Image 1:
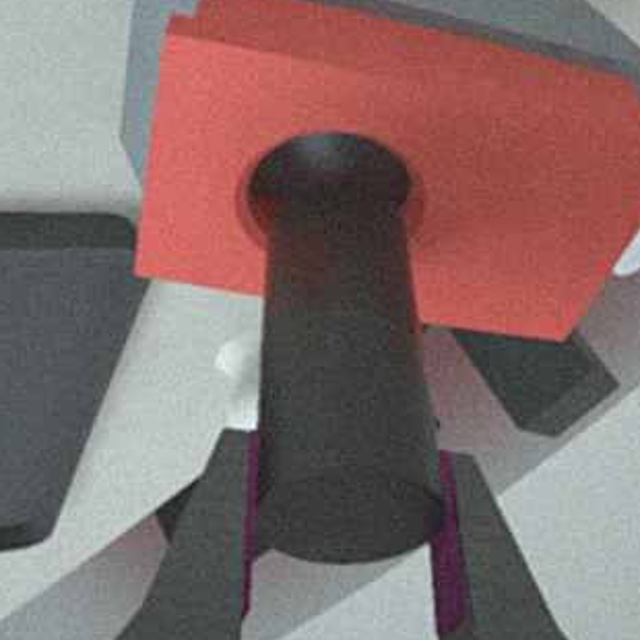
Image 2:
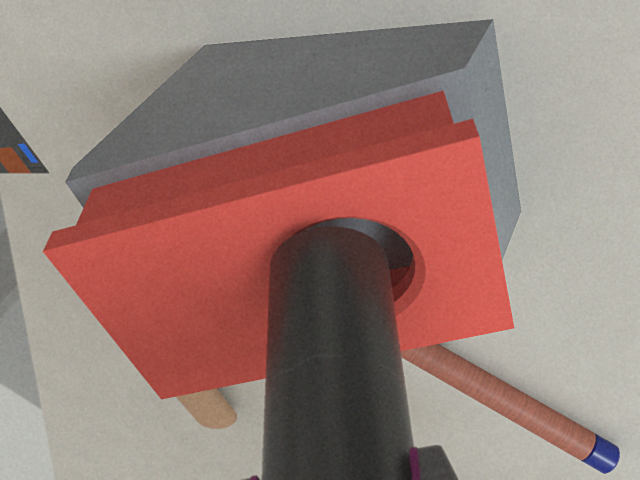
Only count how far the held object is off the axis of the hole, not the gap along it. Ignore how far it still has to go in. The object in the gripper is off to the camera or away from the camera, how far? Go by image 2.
To the camera, 4.8 mm.

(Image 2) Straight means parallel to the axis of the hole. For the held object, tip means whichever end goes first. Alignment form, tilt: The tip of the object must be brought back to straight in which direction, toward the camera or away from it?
The tip must be brought back 5° away from the camera.

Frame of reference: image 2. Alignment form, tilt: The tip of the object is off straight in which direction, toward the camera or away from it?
The tip is off straight by 5° toward the camera.

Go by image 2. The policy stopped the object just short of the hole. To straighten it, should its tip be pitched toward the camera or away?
Its tip should be pitched away from the camera.

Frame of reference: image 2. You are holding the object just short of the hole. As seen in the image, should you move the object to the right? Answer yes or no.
Yes

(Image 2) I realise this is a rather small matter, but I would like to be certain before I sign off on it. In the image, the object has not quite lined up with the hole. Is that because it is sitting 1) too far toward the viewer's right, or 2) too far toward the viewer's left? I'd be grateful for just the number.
2
